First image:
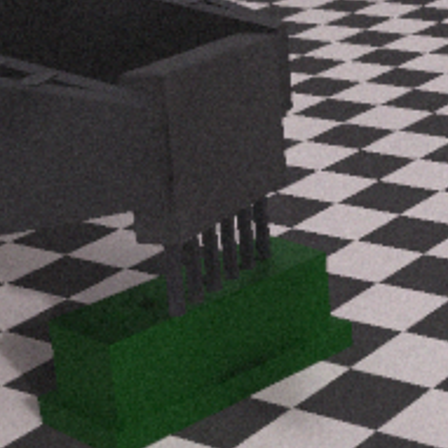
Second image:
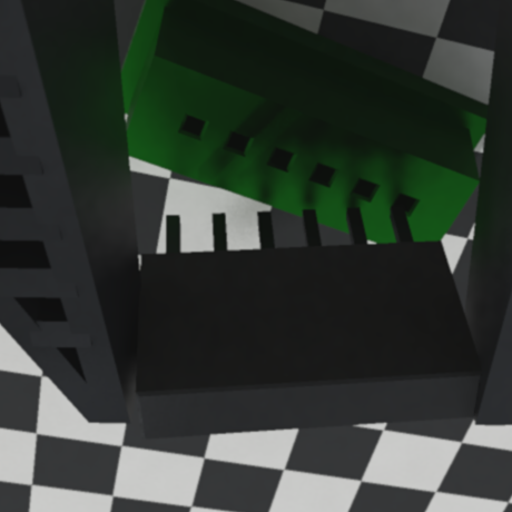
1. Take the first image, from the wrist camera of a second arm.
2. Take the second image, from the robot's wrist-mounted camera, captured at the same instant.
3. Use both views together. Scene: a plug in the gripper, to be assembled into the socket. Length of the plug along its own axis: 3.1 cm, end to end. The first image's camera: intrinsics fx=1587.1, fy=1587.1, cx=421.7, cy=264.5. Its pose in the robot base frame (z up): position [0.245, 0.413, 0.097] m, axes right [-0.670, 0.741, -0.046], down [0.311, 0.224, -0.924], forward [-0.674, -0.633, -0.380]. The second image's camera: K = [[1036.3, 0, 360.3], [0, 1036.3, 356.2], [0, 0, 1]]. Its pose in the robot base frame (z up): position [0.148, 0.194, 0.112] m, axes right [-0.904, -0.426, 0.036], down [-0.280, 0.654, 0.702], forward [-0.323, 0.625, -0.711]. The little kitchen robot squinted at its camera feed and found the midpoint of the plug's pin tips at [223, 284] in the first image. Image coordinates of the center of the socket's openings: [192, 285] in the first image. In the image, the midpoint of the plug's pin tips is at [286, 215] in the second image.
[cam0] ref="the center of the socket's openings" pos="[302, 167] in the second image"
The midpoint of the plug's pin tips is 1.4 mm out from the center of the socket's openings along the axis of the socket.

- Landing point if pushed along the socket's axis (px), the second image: [286, 208]
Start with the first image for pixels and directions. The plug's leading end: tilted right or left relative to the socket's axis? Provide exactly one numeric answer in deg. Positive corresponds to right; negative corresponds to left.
-0.6
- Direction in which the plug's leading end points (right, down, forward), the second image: [-0.13, -0.67, 0.73]
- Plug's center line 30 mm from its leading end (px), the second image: [311, 401]
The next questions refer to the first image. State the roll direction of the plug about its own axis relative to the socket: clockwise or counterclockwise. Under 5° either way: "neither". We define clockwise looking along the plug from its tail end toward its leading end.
Counterclockwise
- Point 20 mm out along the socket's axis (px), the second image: [302, 285]
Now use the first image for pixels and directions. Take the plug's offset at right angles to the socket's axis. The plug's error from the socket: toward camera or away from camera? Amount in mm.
Toward camera, 4.3 mm.
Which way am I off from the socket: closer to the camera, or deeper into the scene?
Closer to the camera.
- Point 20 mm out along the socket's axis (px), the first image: [177, 143]
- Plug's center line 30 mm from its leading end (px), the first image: [202, 59]
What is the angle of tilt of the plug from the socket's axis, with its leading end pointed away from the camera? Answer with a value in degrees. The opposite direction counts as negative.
-5.8
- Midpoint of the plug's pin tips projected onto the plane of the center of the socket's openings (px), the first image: [224, 294]
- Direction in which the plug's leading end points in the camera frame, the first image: [0.05, 0.96, 0.29]
